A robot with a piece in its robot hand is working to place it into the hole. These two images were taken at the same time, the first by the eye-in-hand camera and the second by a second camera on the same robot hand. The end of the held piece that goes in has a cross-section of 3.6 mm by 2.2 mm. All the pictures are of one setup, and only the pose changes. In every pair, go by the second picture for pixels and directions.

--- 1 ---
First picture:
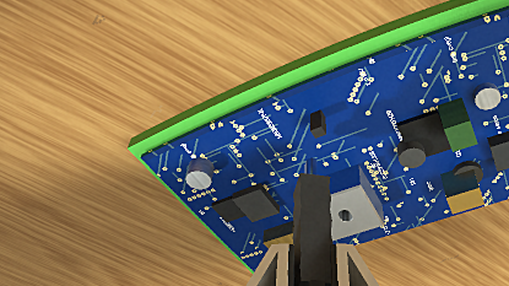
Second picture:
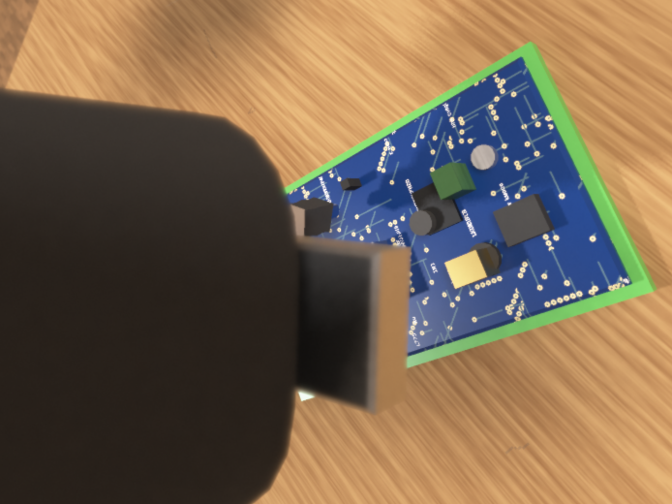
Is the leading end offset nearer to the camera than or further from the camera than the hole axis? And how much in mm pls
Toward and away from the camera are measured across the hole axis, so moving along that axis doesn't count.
Further, 4.5 mm

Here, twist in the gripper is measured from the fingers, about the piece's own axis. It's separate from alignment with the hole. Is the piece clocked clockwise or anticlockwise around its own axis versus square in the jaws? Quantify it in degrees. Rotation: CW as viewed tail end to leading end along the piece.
Clockwise, 12°

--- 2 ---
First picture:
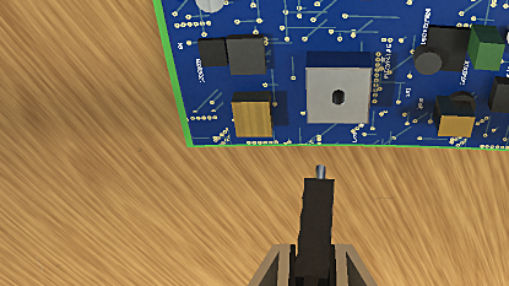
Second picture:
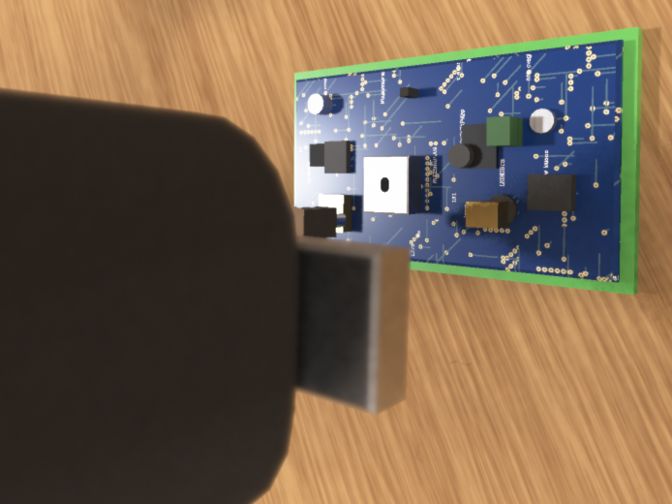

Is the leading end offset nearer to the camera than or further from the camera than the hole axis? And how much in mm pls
Further, 4.4 mm

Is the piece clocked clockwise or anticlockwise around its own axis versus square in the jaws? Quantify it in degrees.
0°

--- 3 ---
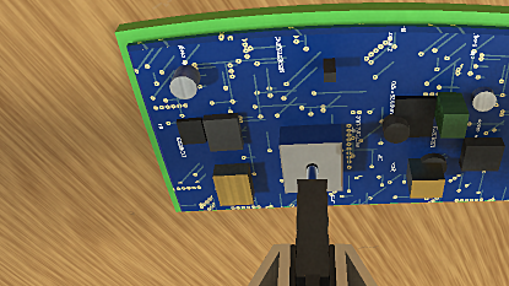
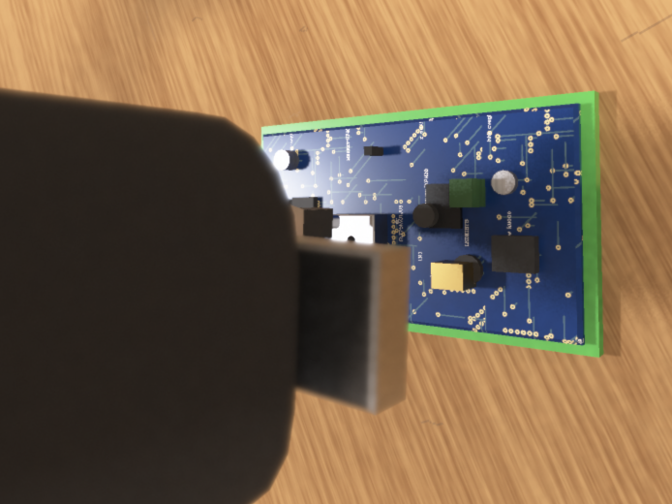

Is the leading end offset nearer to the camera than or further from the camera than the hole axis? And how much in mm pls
Nearer, 0.9 mm

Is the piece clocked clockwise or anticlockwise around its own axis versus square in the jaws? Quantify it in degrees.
0°

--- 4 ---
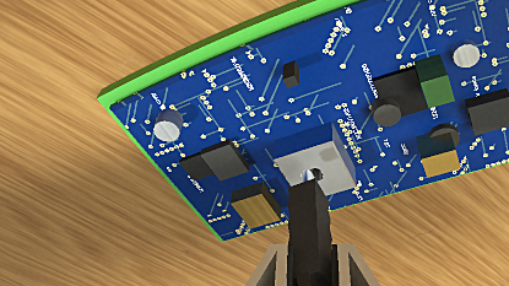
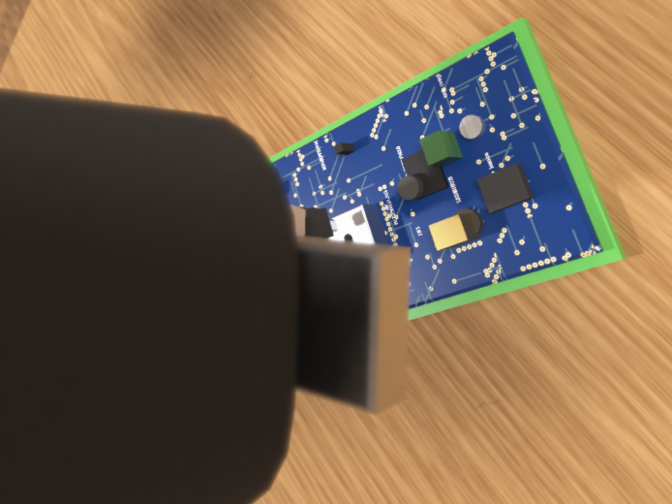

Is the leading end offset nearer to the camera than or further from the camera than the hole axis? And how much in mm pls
Further, 1.2 mm

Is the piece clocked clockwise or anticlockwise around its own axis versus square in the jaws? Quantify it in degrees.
Anticlockwise, 24°

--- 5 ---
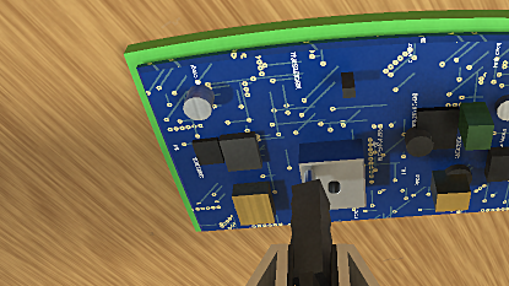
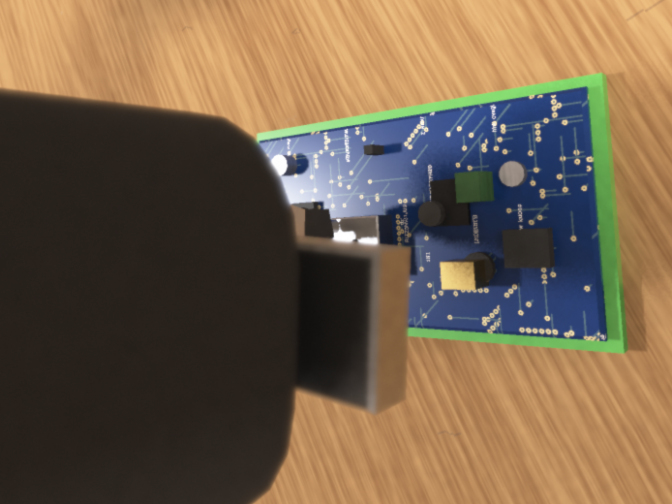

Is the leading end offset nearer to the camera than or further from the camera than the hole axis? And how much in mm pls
Further, 4.3 mm

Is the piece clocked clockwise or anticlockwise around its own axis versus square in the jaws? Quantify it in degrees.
Anticlockwise, 18°

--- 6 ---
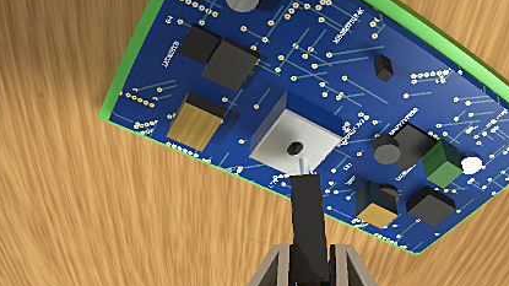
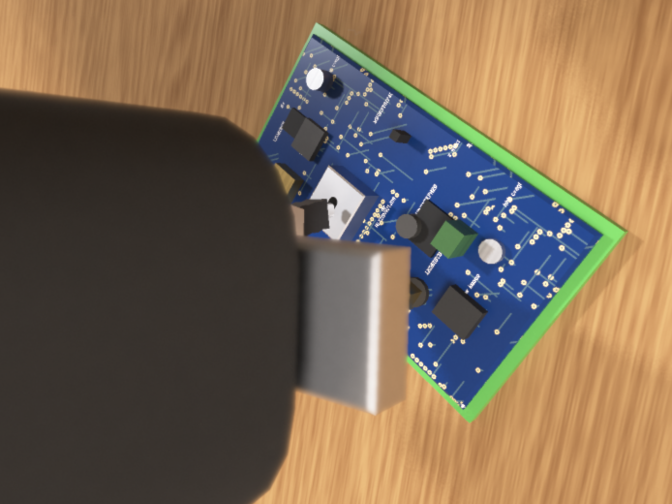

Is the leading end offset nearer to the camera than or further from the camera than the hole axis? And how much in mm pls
Nearer, 1.7 mm

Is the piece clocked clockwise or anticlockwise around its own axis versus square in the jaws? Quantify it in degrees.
Anticlockwise, 3°
